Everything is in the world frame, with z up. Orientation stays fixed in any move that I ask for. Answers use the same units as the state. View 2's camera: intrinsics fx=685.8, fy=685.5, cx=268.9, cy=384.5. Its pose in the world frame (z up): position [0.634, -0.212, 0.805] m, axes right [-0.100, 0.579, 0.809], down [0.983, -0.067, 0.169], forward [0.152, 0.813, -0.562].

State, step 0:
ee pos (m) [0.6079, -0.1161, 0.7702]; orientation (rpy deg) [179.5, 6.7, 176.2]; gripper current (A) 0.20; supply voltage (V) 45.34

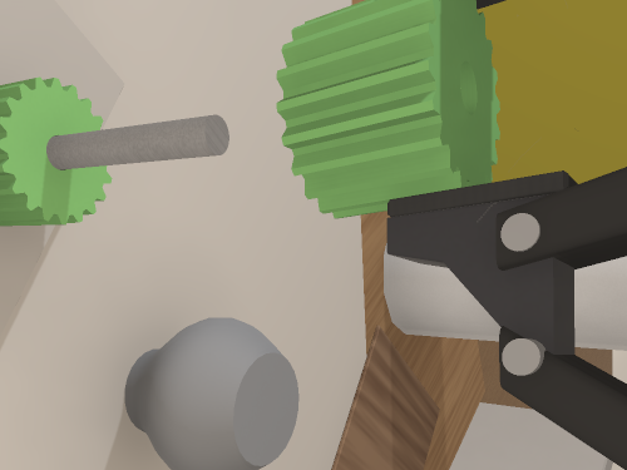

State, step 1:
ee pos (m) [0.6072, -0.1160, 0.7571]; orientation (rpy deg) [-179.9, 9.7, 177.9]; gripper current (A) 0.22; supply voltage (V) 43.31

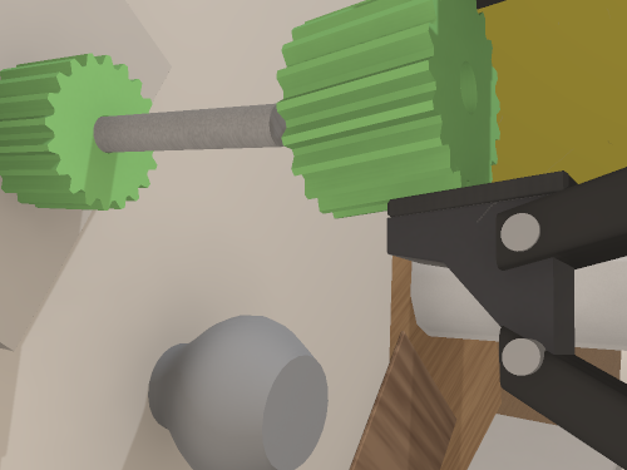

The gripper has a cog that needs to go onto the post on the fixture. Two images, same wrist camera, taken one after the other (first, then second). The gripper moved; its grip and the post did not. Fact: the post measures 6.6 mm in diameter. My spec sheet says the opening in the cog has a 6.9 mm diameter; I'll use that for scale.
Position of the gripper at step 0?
[0.6079, -0.1161, 0.7702]
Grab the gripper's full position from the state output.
[0.6072, -0.1160, 0.7571]
